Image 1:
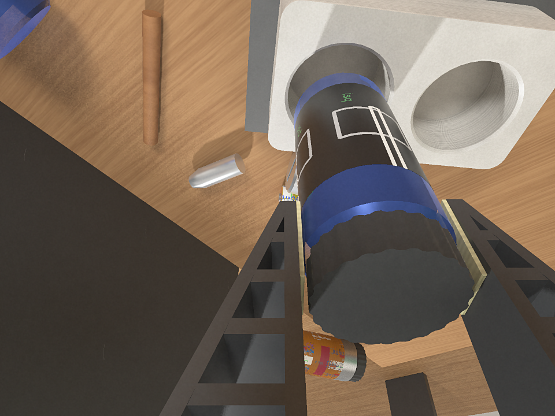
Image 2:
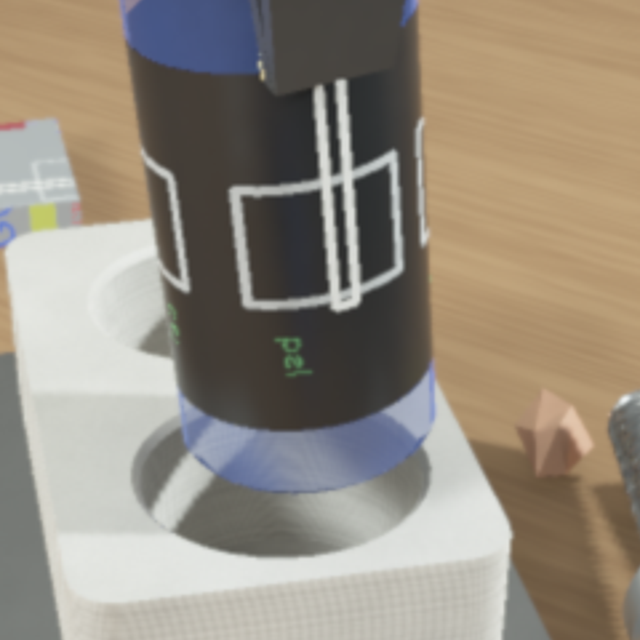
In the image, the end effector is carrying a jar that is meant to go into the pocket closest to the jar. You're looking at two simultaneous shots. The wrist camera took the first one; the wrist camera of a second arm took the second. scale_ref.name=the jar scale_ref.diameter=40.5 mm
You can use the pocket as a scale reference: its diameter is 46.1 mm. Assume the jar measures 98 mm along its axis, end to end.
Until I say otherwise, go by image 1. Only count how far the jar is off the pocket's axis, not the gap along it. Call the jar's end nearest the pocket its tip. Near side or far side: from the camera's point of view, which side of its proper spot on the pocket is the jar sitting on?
Far side

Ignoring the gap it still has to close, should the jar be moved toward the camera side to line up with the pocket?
Yes

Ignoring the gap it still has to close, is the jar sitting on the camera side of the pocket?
No

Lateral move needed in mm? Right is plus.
1.5 mm

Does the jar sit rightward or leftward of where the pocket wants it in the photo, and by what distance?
Leftward, 1.5 mm

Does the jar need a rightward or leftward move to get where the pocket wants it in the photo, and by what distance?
Rightward, 1.5 mm

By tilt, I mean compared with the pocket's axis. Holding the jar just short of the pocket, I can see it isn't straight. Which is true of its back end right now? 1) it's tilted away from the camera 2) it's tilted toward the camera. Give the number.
2

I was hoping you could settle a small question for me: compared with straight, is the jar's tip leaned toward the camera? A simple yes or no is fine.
No

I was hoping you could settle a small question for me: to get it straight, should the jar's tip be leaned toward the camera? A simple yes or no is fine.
Yes
